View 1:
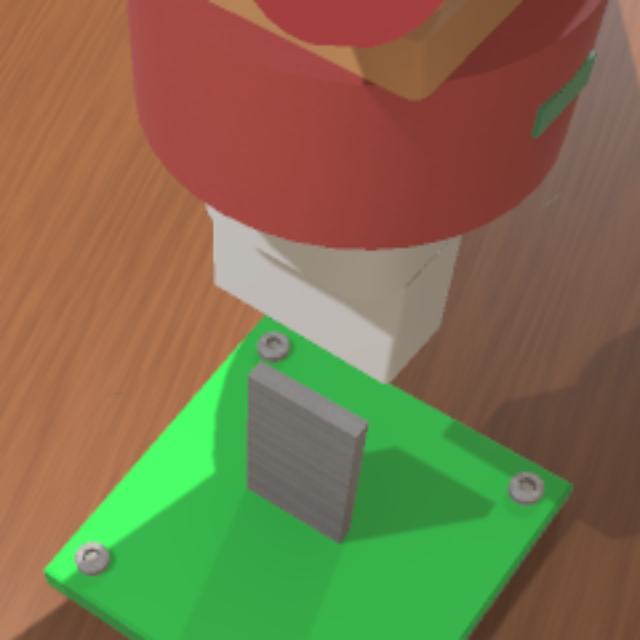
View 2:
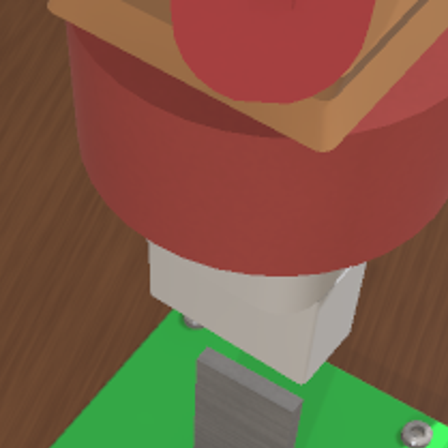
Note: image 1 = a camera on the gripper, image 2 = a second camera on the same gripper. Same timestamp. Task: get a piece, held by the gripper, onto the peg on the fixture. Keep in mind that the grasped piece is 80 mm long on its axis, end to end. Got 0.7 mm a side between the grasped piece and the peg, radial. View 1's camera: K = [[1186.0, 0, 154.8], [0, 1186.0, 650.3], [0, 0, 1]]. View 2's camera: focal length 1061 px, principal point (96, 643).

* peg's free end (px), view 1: (307, 398)

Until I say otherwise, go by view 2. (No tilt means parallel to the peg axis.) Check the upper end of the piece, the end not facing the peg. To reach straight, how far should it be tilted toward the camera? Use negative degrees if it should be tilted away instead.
-2°

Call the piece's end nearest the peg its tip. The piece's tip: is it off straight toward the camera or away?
Away, by 2°.

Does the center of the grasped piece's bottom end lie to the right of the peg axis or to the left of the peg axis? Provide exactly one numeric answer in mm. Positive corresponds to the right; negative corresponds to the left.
-1.0

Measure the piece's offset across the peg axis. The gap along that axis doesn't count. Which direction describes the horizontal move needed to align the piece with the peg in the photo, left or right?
Right
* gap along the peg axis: 16.6 mm
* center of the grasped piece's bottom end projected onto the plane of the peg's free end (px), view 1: (316, 387)
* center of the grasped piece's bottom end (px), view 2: (248, 312)
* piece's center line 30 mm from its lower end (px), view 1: (347, 91)
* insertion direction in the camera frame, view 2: [0.06, 0.40, 0.92]

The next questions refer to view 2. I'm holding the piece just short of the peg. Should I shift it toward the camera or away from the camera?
I should shift it away from the camera.

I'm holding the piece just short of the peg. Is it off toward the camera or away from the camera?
It's off toward the camera.

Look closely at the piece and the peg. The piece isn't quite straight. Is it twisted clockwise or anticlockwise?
clockwise
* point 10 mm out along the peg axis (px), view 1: (312, 350)
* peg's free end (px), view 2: (249, 378)
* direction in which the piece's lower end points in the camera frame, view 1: [0.06, 0.42, 0.91]
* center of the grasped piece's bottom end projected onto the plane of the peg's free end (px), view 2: (241, 388)
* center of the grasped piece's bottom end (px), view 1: (325, 304)

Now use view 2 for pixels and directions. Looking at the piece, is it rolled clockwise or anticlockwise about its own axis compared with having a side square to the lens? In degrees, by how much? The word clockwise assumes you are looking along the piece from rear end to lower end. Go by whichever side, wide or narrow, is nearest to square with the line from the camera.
clockwise, 32°

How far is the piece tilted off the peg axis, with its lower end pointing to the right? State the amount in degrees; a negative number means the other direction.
0
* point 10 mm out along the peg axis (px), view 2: (254, 334)
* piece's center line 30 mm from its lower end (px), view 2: (266, 129)
